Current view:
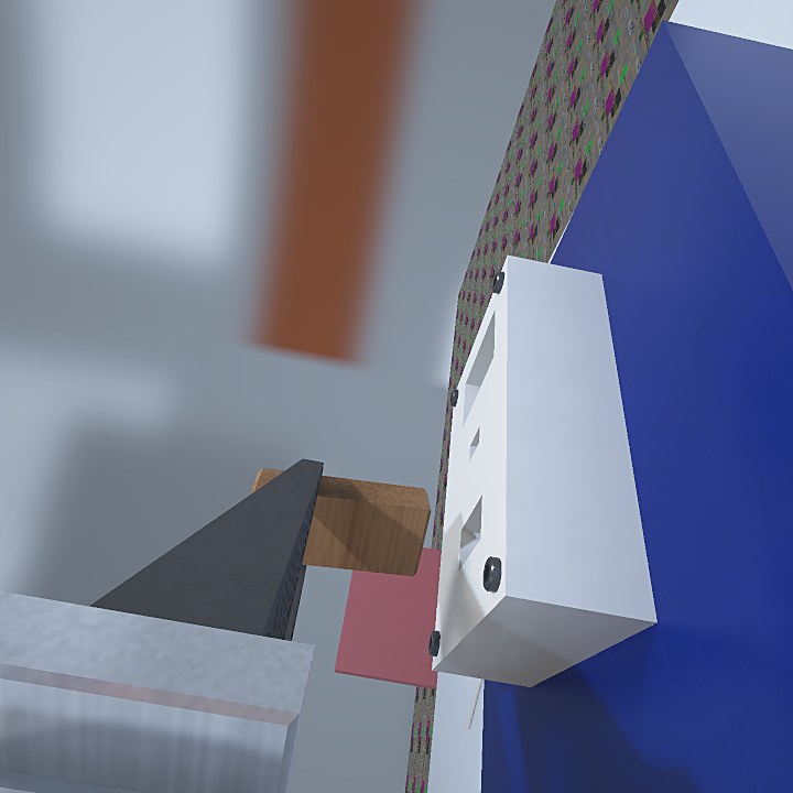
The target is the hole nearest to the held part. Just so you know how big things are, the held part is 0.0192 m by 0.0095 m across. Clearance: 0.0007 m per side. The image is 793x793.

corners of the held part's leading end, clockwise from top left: (427, 493), (431, 511), (417, 571), (414, 551)
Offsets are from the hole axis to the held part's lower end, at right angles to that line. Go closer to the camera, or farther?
Closer.
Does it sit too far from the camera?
Yes.
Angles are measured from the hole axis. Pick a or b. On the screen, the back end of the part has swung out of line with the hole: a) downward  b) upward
a
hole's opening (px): (470, 534)
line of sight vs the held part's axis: 79°
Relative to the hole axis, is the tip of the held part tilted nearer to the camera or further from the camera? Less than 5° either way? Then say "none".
none
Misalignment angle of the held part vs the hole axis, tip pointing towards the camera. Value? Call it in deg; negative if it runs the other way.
-4
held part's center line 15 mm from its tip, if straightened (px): (362, 521)
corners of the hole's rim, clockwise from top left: (482, 494), (480, 538), (458, 570), (461, 530)
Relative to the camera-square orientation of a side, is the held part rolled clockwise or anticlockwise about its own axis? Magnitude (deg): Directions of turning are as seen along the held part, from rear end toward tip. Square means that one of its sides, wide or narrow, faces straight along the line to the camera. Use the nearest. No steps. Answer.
34° clockwise
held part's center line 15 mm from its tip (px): (362, 525)
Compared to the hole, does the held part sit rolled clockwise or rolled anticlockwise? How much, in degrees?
32° anticlockwise
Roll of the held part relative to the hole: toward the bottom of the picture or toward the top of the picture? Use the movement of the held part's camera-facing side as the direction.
up
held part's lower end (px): (422, 532)
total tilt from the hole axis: 5°
